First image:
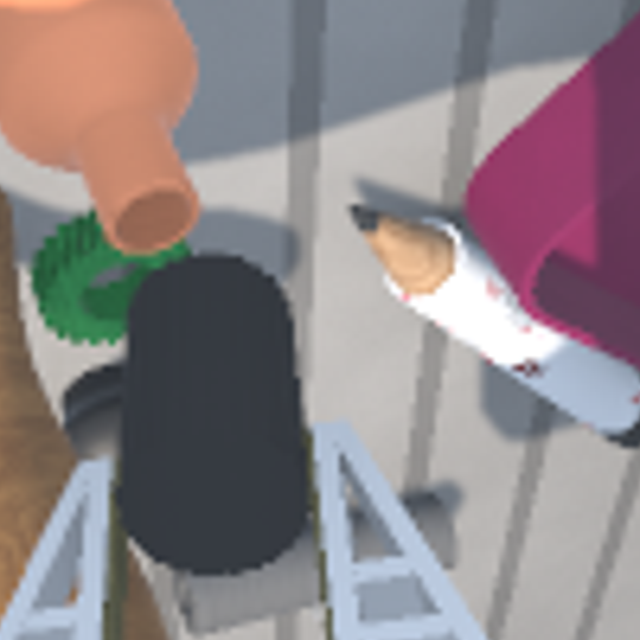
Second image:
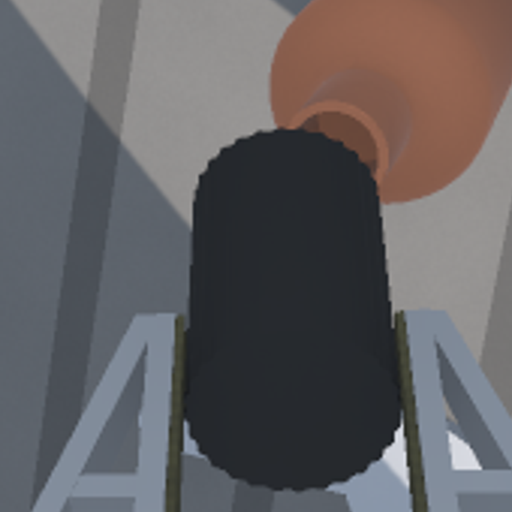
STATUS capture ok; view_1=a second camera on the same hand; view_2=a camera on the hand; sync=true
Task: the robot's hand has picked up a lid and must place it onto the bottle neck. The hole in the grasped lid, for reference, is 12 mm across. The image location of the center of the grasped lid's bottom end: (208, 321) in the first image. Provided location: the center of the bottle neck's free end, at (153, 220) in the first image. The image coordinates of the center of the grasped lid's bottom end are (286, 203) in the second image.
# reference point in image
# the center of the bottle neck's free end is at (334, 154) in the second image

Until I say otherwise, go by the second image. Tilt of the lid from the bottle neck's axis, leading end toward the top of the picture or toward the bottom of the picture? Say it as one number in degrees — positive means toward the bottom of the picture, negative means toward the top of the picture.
-18
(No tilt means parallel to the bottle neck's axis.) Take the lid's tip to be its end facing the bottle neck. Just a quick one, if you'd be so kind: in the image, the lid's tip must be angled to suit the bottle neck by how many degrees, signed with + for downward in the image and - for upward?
+18°
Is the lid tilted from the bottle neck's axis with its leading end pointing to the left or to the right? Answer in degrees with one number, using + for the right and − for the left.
-15
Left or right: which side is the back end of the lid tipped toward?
Right
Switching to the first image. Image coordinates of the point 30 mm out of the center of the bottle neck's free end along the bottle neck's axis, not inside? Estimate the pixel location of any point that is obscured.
(244, 430)
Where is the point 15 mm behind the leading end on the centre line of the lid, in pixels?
(211, 413)
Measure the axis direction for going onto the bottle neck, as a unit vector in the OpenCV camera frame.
[-0.29, -0.64, 0.71]
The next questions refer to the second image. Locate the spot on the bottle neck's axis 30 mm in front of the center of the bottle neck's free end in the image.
(259, 256)
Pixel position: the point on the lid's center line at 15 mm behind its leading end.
(289, 308)
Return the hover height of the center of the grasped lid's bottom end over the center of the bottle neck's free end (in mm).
16.0
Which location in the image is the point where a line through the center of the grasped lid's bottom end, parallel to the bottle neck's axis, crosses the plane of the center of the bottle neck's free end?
(323, 154)
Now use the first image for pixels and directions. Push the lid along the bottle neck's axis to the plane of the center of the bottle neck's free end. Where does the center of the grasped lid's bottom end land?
(162, 216)
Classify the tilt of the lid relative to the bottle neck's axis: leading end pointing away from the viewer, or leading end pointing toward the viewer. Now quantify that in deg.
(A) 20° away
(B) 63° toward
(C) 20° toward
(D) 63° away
A
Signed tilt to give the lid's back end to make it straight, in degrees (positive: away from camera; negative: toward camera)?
+20°
